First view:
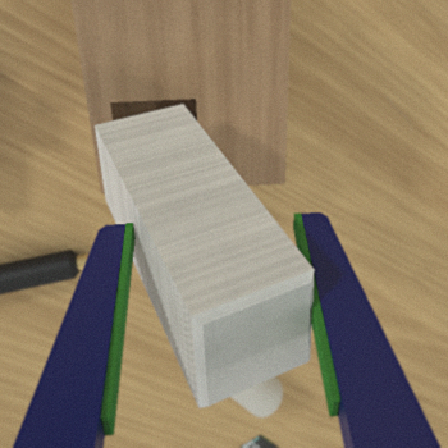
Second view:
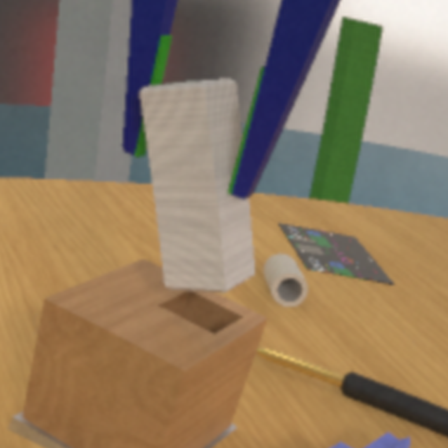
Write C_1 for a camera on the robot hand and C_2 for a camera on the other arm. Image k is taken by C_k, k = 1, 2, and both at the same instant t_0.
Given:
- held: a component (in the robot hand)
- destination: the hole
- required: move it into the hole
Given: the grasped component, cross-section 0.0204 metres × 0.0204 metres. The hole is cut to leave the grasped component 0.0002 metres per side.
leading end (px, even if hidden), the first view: (142, 149)
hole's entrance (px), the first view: (156, 135)
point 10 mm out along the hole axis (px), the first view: (154, 159)
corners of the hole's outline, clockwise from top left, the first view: (110, 102), (196, 98), (199, 166), (119, 170)
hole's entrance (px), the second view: (201, 311)
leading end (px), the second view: (210, 283)
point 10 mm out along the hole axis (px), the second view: (209, 282)
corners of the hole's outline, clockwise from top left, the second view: (157, 305), (189, 290), (243, 316), (214, 334)
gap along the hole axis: 12 mm
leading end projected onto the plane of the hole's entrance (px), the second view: (200, 317)
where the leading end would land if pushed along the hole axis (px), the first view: (146, 121)
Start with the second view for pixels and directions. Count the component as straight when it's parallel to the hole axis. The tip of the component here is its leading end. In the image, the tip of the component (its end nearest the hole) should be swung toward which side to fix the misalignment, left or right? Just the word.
left
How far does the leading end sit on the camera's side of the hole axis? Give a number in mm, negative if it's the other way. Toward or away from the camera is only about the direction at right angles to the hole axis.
5
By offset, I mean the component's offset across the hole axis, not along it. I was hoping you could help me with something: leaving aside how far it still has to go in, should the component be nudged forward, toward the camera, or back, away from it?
back
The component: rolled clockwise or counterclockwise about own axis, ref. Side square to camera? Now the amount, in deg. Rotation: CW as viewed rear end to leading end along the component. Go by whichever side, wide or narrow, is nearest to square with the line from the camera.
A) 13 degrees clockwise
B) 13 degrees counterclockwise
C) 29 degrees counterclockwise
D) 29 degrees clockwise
D
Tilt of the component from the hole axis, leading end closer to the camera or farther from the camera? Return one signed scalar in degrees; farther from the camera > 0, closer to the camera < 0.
-6
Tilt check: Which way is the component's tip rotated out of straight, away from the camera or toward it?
The tip is rotated 6° toward the camera.
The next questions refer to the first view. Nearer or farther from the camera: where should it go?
farther
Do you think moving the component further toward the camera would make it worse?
Yes
